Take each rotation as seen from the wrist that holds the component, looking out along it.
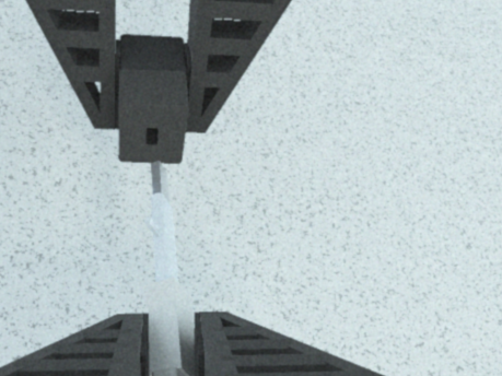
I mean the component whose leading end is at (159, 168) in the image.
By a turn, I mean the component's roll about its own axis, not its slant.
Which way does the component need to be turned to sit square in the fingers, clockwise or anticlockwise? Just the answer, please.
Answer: Clockwise

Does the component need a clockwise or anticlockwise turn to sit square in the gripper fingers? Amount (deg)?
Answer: Clockwise, 23.1°
